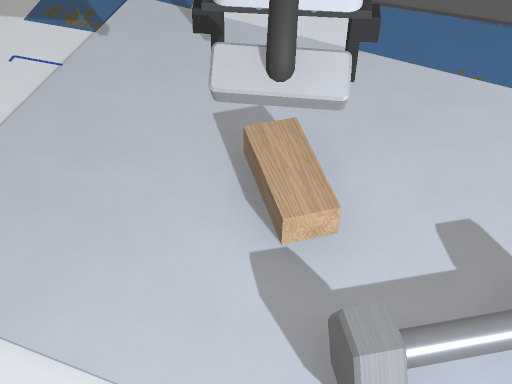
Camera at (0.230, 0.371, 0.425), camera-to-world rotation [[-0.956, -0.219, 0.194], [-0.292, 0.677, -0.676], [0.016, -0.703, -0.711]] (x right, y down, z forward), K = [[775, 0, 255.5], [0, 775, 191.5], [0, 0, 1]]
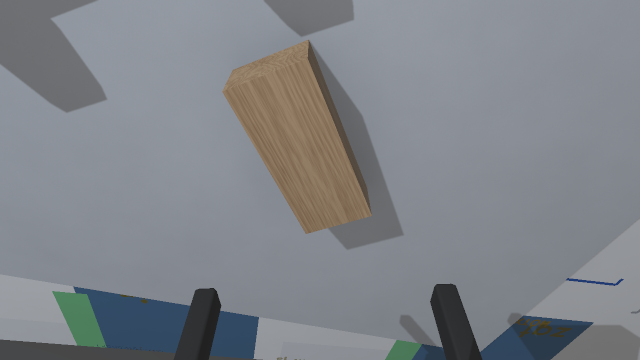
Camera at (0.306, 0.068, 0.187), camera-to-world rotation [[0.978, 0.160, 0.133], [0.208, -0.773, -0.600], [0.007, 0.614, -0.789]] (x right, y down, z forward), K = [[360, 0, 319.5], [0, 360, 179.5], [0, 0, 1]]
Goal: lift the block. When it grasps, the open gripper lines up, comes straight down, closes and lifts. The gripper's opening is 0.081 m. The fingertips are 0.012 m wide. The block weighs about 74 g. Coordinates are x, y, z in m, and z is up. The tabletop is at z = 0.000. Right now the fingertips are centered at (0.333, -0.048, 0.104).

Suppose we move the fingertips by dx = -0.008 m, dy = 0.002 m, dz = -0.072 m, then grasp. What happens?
The fingers miss it, and close on air.
